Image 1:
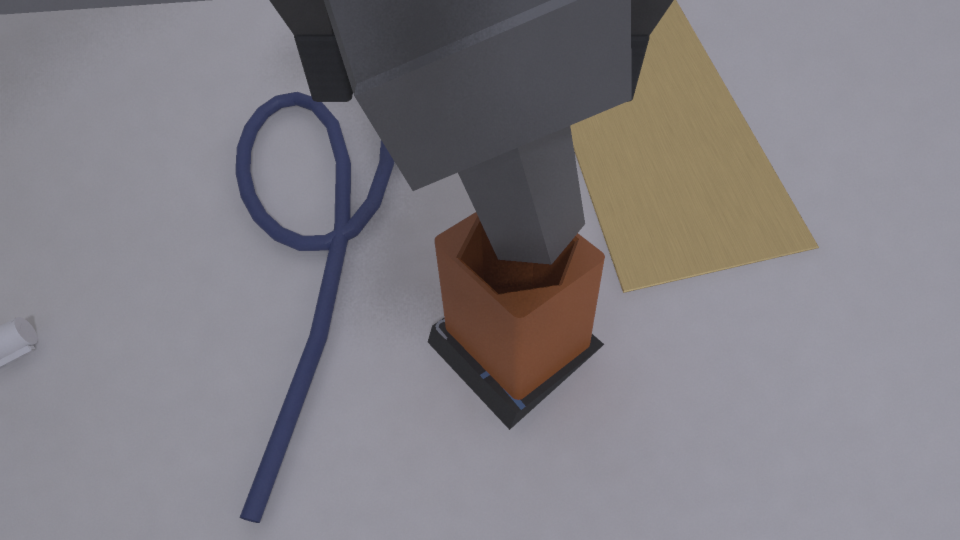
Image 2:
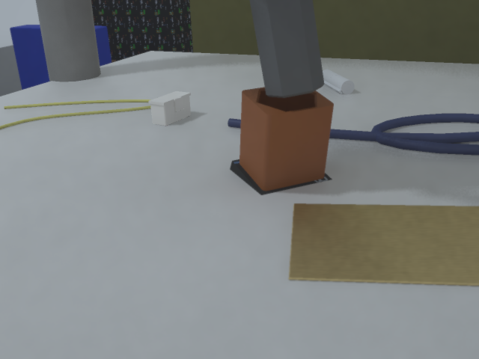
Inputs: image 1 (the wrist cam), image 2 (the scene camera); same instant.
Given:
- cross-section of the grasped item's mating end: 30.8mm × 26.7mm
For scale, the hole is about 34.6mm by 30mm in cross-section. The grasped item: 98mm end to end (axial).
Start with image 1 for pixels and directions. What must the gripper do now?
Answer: Tilt the grasped item's back end 9° to the right and 17° further from the camera, pivoting on its tip. Roll it 23° anticlockwise, as seen from its back end. Move the grasped item 4.1 mm to the left and 5.2 mm nearer to the camera. Then slide it straight in.

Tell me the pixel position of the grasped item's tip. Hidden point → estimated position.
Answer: (532, 221)

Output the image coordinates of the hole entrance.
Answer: (518, 247)

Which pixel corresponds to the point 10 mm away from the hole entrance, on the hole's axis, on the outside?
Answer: (518, 224)

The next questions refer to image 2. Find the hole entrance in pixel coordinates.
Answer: (287, 97)

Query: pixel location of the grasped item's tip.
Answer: (295, 91)

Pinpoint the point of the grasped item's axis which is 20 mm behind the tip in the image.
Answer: (289, 53)

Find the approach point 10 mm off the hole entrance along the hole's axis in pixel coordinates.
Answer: (288, 79)

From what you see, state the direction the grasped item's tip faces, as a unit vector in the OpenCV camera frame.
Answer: [0.19, 0.94, 0.30]

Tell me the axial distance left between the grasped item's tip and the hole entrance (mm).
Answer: 5.7

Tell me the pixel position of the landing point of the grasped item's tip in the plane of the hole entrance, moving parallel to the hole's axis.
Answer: (294, 101)

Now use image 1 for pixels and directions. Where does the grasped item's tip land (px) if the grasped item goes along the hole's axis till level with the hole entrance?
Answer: (532, 235)
